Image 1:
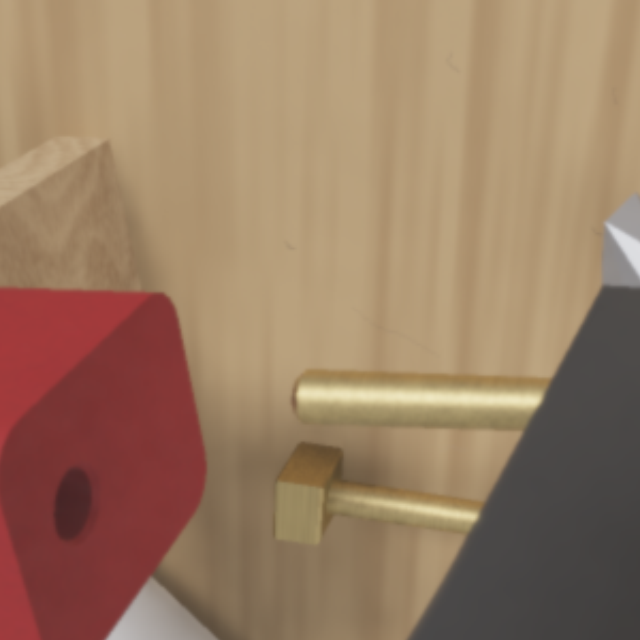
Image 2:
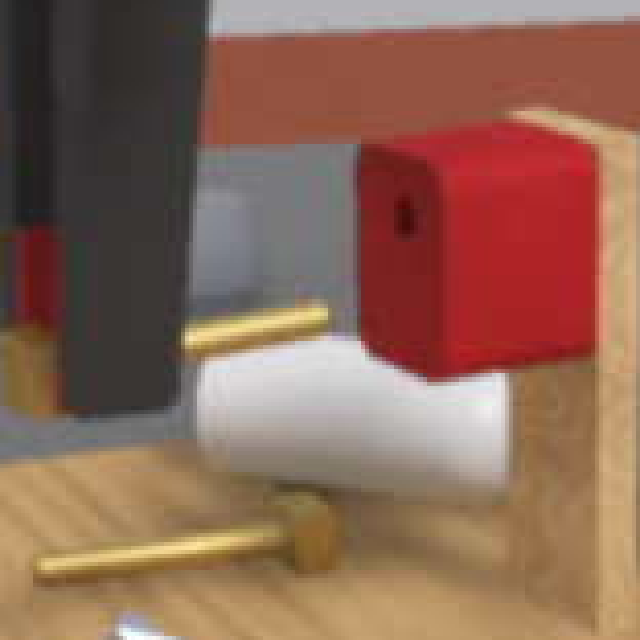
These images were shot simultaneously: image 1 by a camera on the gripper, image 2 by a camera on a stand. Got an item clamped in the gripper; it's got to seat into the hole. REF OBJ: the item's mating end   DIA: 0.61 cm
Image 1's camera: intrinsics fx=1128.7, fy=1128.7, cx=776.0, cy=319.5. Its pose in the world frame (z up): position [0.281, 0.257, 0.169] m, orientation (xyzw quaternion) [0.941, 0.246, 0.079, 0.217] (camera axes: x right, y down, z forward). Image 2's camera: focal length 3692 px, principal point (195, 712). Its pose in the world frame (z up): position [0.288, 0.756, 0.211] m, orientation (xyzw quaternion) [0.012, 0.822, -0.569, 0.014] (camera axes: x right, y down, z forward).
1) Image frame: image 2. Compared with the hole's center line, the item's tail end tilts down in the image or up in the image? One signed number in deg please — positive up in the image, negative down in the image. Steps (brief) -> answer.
Tip at (325, 317)
50 mm back along its center line: (39, 372)
If it were straight, that would be at (42, 364)
The difference has a component of 7.4 px down in the image
At about 6.47 px/mm, that's 7.4 / 6.47 = 1.1 mm
Its tail end leans asin(1.1 / 50) = 1° that way, so its tip points up in the image
Final answer: -1
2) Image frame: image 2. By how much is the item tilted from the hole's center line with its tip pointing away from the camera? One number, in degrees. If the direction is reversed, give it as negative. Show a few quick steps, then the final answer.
Tip at (325, 317)
50 mm back along its center line: (39, 372)
If it were straight, that would be at (42, 364)
The difference has a component of 4.0 px farther from the camera
At about 2.51 px/mm, that's 4.0 / 2.51 = 1.6 mm
Its tail end leans asin(1.6 / 50) = 2° that way, so its tip points closer to the camera
Final answer: -2
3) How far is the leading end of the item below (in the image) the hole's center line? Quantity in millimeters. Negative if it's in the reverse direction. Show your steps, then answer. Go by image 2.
Tip at (325, 317), hole at (403, 216)
Gap along the axis ≈ 17.8 mm
Pushed straight in, it lands at (421, 301)
Its miss has a component of 86.7 px down in the image
Scale that way ≈ 6.19 px/mm
Offset = 86.7 / 6.19 = 14.0 mm
Final answer: 14.0
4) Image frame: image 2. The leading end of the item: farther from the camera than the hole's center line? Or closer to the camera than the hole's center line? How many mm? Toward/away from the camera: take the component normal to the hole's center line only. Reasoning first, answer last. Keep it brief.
Image 2: tip at (325, 317), hole at (403, 216)
Image 1: tip at (297, 396), hole at (78, 503)
Let g be the gap along the axis, d the offset away from image 2's camera, and s the offset downward in image 2
s ≈ 14.0 mm
In image 2 it looks 14.7 mm out along the axis: 0.88 g + 0.48 d - 0.01 s = 14.7
In image 1 it looks -12.1 mm across the axis (down is positive): 0.61 d - 0.79 s = -12.1
Solving: g = 17.8 mm, d = -1.7 mm
Final answer: 1.7 mm closer
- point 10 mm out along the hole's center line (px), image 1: (181, 506)
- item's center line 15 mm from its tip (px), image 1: (438, 401)
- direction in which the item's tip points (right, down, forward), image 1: [-0.99, -0.04, -0.10]
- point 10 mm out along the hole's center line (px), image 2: (349, 224)
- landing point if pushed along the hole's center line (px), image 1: (129, 391)
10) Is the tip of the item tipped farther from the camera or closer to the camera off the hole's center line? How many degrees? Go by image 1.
2° closer
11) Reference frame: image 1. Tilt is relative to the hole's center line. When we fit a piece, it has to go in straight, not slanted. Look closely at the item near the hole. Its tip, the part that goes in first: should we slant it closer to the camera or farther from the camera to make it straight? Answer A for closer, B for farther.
B
